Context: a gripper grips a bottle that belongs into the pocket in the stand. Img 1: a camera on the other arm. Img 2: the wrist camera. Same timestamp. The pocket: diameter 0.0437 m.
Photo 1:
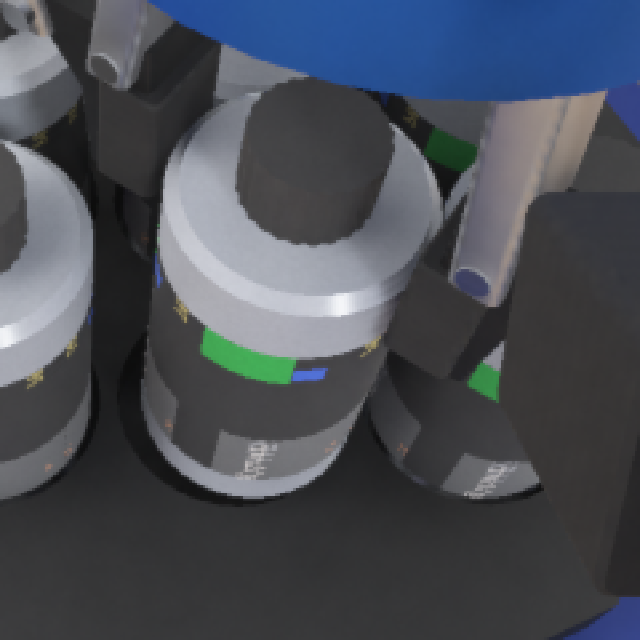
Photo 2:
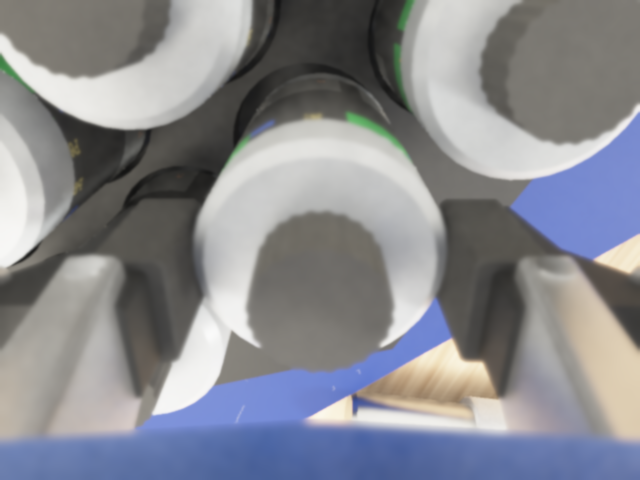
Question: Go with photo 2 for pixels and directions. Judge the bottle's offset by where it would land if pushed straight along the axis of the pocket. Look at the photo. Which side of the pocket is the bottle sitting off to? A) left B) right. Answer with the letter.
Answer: B
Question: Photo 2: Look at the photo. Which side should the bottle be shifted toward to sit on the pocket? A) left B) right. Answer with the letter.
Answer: A
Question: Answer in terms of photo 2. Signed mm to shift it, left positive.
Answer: 3 mm
